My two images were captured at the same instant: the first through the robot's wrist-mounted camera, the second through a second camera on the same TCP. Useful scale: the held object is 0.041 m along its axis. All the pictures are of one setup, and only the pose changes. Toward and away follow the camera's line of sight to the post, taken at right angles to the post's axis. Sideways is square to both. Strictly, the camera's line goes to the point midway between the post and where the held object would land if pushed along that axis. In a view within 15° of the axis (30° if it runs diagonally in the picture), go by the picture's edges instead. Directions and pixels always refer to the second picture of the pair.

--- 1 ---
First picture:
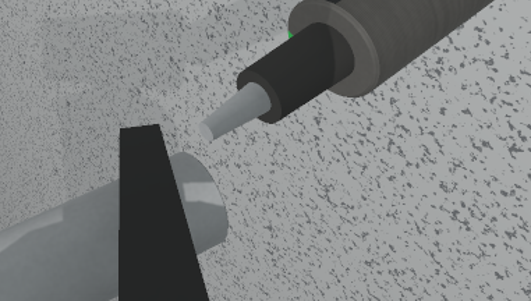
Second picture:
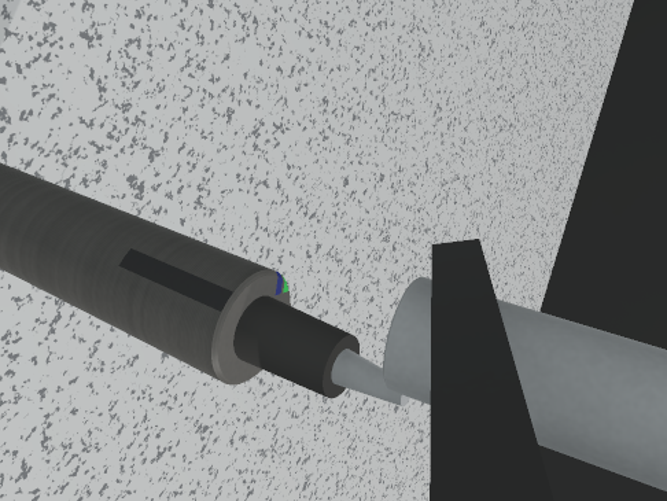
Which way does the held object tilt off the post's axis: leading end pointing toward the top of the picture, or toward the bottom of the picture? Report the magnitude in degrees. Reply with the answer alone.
3° down

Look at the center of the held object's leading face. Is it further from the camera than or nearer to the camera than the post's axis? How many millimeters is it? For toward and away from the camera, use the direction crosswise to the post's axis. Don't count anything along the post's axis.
9.5 mm nearer

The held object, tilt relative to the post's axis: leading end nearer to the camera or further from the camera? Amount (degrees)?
8° nearer

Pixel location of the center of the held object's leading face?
[405, 331]

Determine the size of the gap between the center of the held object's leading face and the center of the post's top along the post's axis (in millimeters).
1.4

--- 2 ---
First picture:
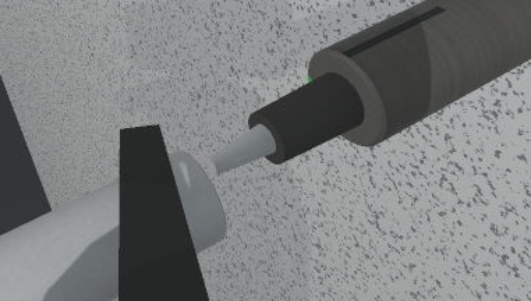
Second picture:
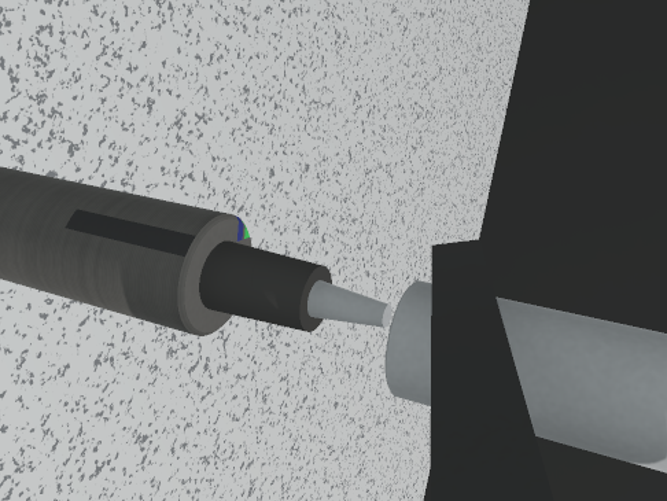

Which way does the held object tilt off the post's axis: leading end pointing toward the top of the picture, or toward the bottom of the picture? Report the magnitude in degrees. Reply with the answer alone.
0°

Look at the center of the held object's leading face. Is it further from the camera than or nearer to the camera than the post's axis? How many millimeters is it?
2.1 mm nearer

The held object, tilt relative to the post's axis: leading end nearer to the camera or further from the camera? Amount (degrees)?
0°

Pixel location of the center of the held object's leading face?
[407, 337]

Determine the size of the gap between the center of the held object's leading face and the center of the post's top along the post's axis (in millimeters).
3.9

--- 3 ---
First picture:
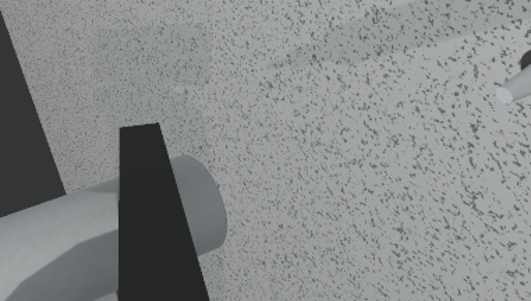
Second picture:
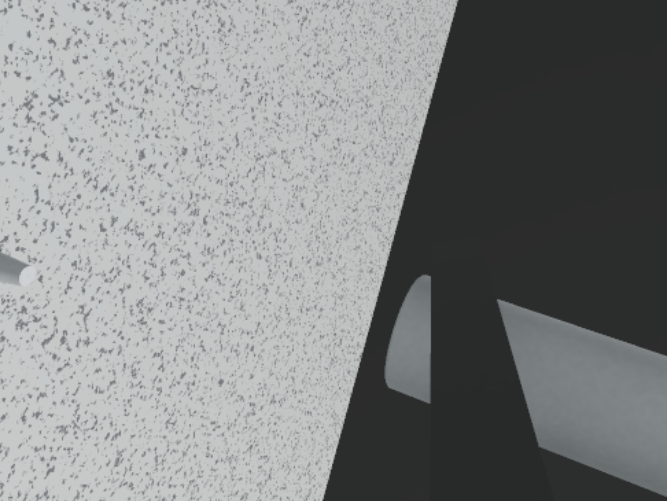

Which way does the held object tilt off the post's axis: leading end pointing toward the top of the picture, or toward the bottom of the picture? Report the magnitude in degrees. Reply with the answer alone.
4° up

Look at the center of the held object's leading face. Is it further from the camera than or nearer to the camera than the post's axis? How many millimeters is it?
4.9 mm further

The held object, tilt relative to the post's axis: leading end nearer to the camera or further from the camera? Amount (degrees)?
7° nearer

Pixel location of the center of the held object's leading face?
[406, 329]

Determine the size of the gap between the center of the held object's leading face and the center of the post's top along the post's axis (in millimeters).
51.9

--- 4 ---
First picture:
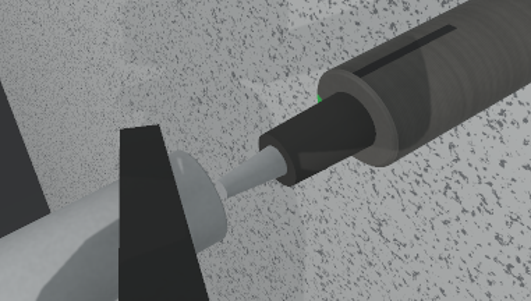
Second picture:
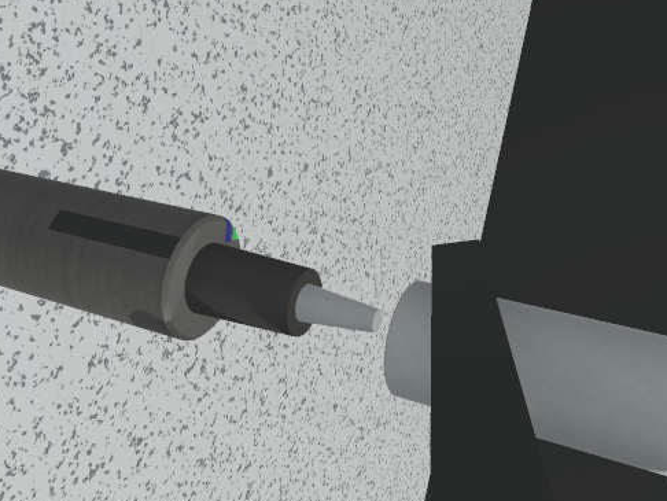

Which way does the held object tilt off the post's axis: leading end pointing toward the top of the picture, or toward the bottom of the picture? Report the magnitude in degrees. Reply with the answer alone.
0°

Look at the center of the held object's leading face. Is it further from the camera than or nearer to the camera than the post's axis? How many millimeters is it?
1.2 mm further

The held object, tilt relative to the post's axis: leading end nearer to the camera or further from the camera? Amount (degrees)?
0°

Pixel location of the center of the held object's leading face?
[406, 336]

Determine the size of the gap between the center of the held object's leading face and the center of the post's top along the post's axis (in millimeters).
3.5

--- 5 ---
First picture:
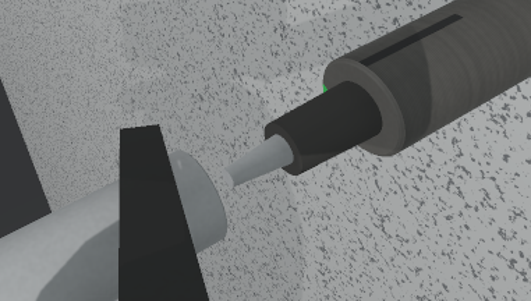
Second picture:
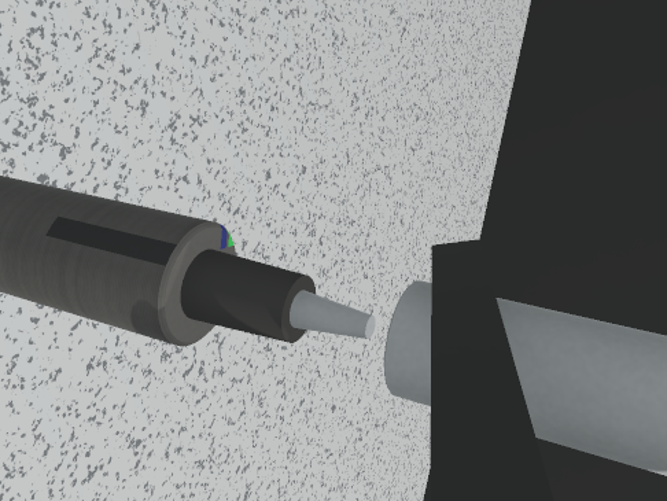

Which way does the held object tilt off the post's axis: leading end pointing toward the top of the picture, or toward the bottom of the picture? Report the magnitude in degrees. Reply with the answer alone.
0°

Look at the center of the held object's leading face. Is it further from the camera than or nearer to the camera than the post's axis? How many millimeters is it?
0.0 mm

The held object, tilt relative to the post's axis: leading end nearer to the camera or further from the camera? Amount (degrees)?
0°

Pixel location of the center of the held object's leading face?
[406, 336]

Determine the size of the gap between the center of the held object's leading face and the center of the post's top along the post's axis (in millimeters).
4.7
